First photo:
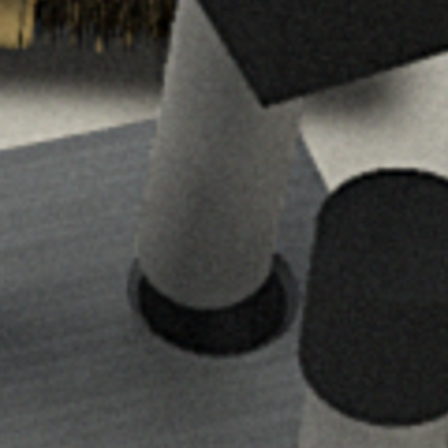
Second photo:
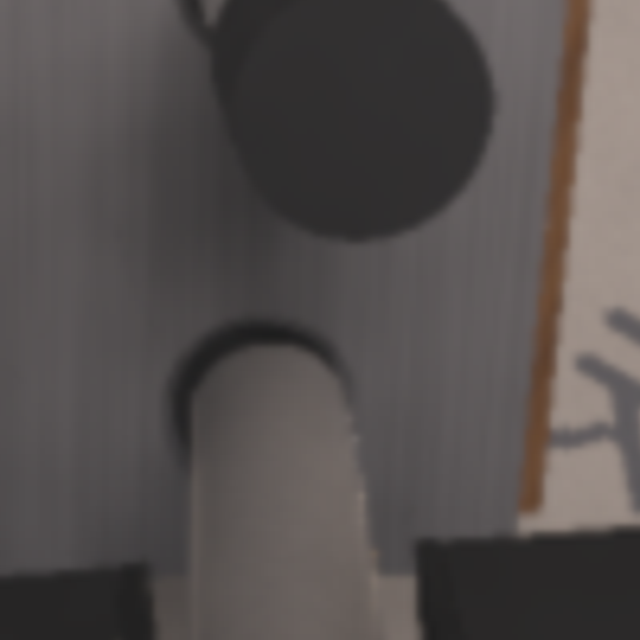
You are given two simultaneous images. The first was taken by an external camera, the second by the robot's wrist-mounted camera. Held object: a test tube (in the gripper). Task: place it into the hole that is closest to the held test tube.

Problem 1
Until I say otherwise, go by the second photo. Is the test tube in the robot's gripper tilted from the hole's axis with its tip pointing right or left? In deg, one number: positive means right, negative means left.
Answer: 4
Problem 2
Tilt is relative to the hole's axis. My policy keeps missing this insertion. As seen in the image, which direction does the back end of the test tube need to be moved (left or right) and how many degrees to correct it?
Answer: Right, 4 degrees
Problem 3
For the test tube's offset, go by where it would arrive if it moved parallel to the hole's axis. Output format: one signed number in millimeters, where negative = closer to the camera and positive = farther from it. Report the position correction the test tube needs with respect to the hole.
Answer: 1
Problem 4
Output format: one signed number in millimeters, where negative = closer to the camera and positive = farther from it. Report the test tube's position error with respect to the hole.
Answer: -1
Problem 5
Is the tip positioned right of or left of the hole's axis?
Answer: Right
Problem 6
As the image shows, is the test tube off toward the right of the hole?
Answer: Yes
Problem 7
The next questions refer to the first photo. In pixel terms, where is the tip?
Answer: [202, 259]
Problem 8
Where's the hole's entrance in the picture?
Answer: [213, 291]
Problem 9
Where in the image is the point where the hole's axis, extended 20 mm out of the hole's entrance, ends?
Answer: [234, 121]
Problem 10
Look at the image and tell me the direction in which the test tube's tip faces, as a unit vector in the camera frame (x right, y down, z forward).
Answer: [-0.07, 0.66, 0.75]
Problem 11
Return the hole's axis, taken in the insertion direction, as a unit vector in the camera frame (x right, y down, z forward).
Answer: [-0.03, 0.71, 0.70]
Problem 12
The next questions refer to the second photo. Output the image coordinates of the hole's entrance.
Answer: [259, 410]
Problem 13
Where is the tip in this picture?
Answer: [269, 414]
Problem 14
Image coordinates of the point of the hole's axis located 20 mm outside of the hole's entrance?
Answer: [291, 523]
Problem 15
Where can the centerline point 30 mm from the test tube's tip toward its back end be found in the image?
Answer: [285, 607]
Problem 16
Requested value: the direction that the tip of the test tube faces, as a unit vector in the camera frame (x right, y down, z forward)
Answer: [0.00, -0.45, 0.89]
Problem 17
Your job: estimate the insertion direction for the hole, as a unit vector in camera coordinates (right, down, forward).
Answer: [-0.08, -0.44, 0.90]
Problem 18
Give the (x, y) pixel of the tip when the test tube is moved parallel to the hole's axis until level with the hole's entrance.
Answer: [263, 394]
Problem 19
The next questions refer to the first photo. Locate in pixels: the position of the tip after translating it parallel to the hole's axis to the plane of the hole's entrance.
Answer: [198, 292]
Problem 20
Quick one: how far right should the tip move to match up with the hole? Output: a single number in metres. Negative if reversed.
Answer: 0.001
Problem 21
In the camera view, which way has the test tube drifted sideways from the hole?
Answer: To the left
